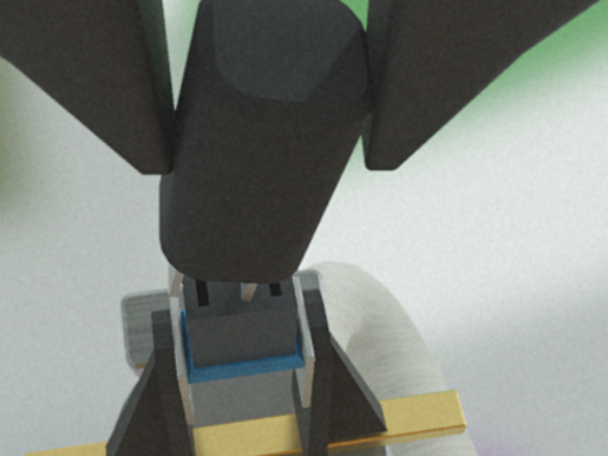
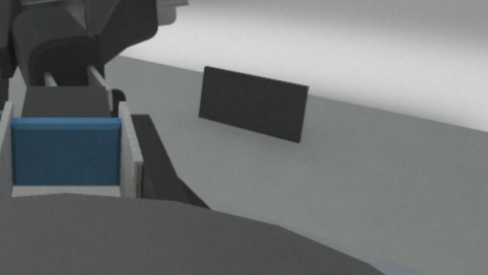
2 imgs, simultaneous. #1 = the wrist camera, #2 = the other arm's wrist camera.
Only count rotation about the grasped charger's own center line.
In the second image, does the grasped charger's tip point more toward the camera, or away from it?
Toward
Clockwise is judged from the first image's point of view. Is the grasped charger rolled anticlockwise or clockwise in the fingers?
Anticlockwise
